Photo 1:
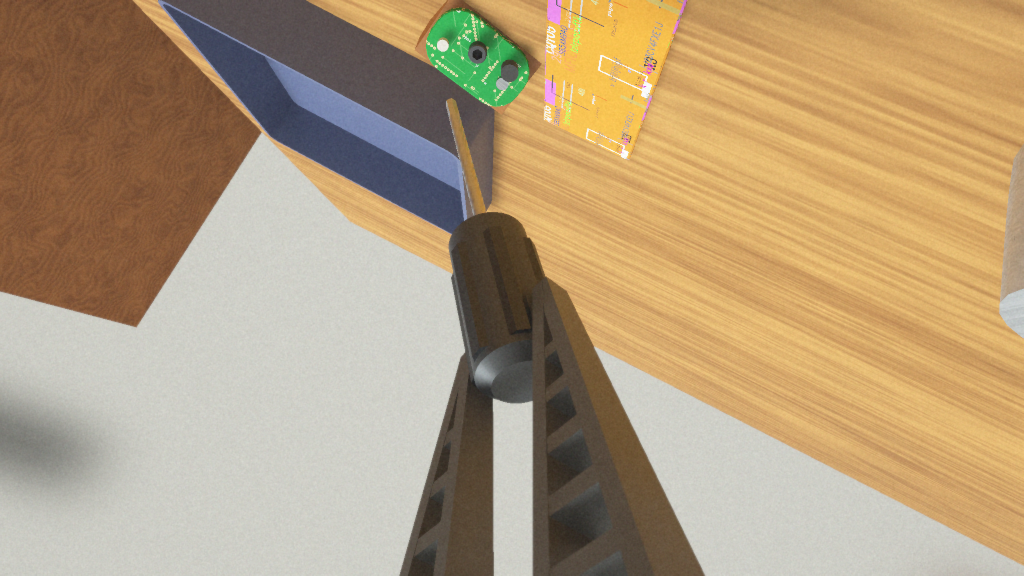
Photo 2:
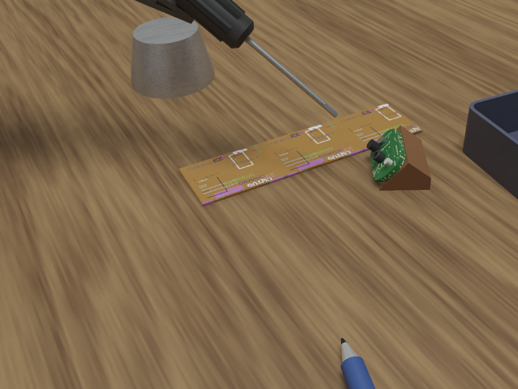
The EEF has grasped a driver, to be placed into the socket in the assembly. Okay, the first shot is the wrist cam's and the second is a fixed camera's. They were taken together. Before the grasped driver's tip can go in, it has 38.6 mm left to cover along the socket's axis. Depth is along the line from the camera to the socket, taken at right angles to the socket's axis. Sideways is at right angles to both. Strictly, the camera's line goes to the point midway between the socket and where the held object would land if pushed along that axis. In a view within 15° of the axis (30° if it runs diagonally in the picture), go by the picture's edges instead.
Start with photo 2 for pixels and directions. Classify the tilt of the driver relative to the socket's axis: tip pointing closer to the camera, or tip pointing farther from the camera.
closer

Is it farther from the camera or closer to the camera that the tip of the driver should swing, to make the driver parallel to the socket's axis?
farther

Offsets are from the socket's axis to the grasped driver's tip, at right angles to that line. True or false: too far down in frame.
False

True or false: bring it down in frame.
True

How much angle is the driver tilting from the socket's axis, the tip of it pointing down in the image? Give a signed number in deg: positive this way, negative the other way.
+6

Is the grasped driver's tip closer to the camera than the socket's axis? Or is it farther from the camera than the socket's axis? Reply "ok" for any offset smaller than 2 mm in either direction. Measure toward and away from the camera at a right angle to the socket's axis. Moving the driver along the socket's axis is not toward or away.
closer
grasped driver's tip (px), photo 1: (450, 102)
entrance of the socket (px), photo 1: (477, 54)
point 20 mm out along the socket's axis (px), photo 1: (475, 71)
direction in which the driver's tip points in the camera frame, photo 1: [-0.20, -0.69, 0.70]
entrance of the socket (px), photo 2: (375, 154)
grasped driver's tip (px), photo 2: (336, 115)
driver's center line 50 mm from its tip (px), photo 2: (272, 60)
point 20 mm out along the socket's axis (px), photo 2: (351, 138)
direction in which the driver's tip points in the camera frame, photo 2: [0.77, 0.63, 0.12]
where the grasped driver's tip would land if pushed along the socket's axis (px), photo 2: (385, 148)
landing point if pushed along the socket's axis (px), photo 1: (456, 67)
